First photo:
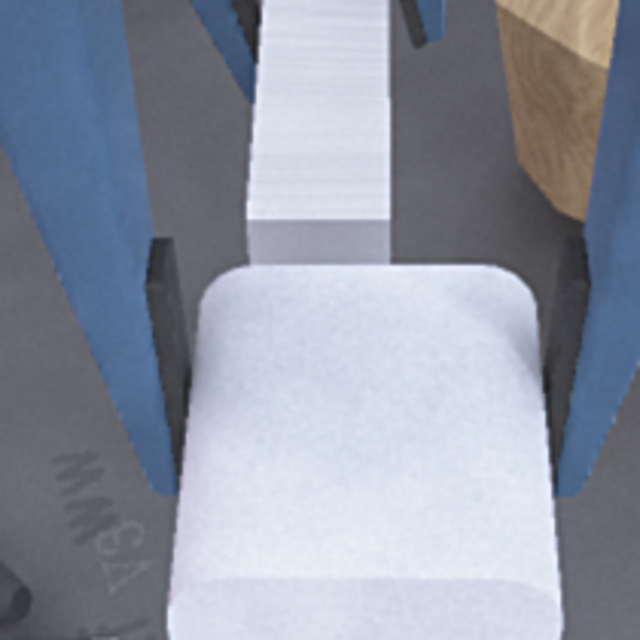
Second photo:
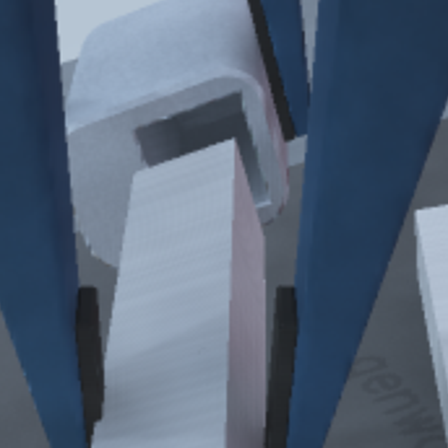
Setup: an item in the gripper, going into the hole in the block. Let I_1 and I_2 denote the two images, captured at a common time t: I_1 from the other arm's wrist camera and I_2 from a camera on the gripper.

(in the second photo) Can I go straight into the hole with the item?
Yes. It's lined up and straight, so guide it straight in.
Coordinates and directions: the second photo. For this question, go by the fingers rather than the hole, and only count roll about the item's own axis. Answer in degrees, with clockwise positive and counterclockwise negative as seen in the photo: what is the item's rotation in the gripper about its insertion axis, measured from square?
-19.0°
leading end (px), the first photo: (320, 281)
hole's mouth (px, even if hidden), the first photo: (317, 360)
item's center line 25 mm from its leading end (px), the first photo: (324, 159)
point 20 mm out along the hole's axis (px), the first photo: (321, 252)
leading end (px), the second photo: (200, 206)
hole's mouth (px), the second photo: (203, 167)
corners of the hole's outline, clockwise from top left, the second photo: (134, 131), (238, 93), (268, 201), (170, 233)
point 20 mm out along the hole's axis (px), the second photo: (198, 222)
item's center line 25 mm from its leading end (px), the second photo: (195, 284)
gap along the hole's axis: 14.5 mm
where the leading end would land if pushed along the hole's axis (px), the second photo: (203, 167)
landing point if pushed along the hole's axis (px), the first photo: (317, 361)
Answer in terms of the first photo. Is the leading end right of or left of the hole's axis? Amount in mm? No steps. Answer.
0.1 mm left
